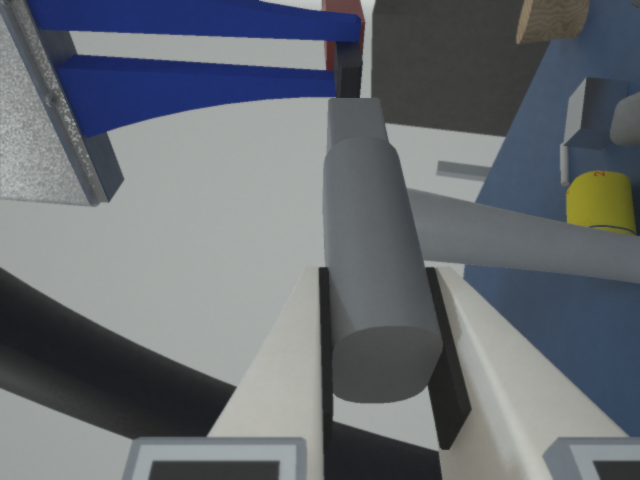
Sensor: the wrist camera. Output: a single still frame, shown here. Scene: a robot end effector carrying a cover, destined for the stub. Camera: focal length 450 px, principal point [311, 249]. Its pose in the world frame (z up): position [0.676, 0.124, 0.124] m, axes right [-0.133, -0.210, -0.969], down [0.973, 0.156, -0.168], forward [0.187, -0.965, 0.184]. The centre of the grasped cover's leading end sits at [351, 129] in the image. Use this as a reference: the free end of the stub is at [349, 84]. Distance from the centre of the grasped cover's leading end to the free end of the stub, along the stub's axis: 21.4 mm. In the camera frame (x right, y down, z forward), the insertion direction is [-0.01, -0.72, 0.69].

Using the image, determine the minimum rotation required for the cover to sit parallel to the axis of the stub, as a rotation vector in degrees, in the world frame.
[1, 0, 2]

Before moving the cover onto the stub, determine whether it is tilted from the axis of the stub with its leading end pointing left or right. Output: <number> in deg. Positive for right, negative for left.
0

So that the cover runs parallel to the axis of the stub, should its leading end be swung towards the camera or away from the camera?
Away

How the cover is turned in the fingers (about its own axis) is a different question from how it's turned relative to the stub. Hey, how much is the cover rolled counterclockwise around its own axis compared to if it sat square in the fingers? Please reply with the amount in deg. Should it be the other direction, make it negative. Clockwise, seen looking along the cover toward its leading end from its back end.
0

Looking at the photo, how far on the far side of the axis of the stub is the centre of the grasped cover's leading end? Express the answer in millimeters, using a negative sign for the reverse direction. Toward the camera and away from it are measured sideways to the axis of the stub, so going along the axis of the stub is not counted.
2.0

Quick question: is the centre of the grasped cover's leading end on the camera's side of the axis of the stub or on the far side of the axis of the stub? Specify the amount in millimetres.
2.0 mm to the far side

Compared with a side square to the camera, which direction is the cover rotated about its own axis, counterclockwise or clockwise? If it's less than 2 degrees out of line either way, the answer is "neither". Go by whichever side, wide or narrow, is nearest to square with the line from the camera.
Clockwise

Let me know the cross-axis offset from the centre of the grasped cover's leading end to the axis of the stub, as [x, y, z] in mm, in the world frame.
[-1.8, 1.1, -0.6]

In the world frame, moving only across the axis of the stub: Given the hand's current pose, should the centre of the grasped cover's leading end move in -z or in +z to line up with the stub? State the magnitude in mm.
0.6 mm -z
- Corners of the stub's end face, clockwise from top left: [341, 67], [359, 67], [356, 101], [340, 101]
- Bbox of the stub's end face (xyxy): [340, 67, 359, 101]
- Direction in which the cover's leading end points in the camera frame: [-0.01, -0.75, 0.67]
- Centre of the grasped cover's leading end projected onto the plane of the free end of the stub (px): [347, 91]
